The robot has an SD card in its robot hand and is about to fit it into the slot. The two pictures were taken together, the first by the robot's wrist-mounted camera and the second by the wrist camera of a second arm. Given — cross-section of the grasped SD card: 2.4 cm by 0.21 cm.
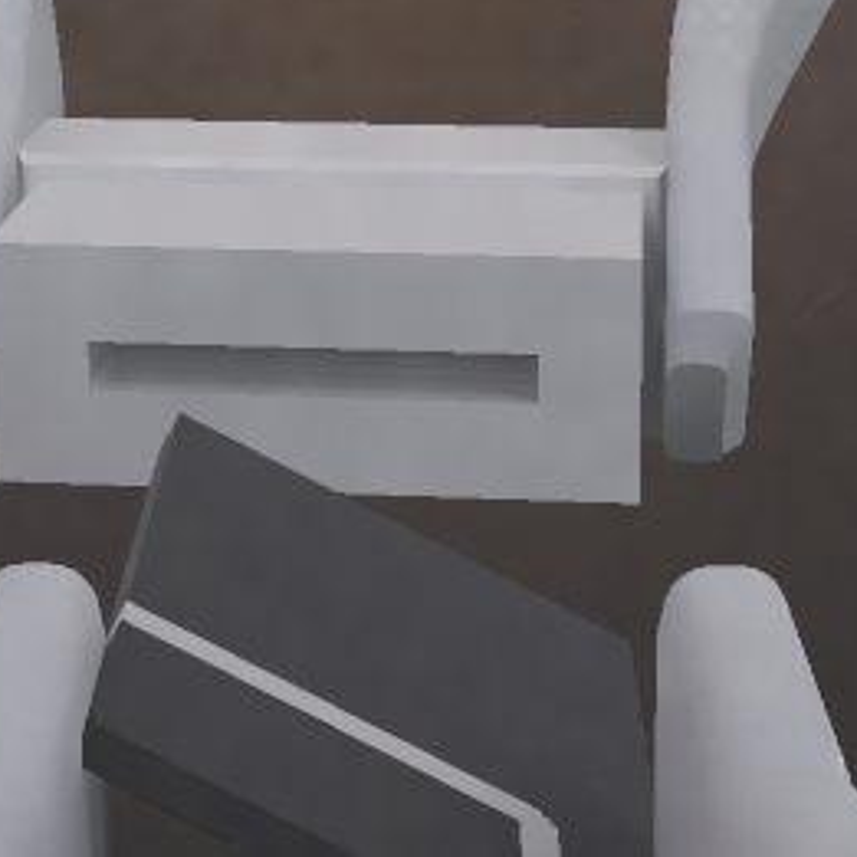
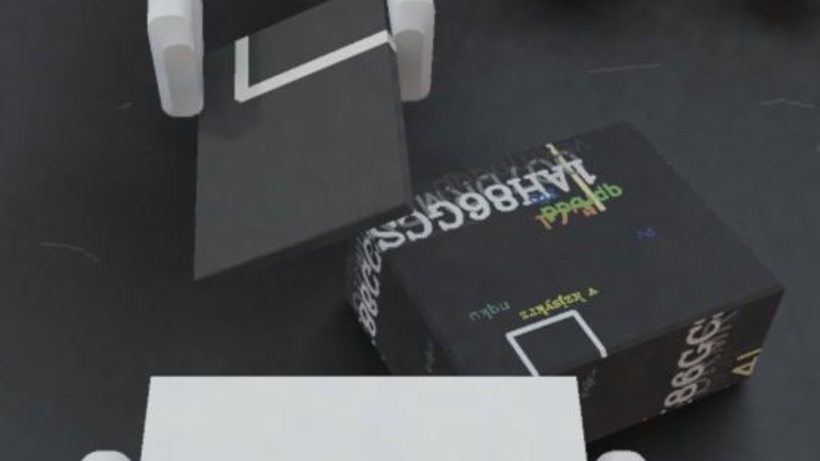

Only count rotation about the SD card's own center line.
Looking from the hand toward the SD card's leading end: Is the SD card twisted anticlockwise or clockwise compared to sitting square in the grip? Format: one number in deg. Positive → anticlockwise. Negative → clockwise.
-28
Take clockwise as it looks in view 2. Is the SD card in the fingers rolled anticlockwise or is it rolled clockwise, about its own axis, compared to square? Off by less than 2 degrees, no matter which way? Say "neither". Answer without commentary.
anticlockwise
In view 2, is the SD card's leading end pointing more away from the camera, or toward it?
toward
